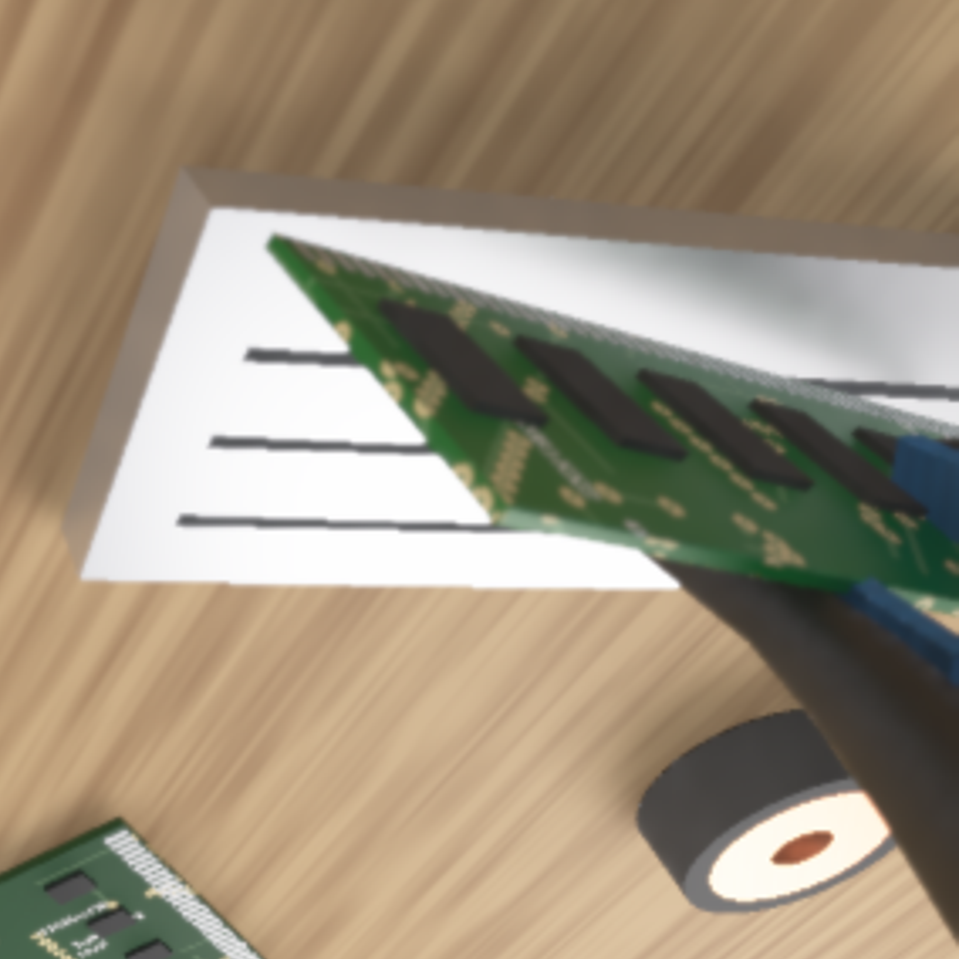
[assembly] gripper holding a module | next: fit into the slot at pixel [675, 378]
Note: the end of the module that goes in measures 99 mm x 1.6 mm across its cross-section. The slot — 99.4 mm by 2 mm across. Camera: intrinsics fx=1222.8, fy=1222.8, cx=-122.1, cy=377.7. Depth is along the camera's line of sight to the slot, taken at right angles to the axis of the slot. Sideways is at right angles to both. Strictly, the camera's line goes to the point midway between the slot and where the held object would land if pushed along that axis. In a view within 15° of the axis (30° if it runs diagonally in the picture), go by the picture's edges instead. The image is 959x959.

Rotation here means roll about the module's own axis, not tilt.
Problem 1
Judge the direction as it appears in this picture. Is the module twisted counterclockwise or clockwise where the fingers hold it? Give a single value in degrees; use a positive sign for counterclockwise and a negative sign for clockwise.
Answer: -29
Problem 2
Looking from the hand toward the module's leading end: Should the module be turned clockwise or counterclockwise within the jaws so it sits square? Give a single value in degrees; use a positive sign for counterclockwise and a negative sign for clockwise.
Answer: +29
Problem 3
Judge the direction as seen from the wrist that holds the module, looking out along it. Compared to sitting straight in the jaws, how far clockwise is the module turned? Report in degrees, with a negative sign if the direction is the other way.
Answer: +29
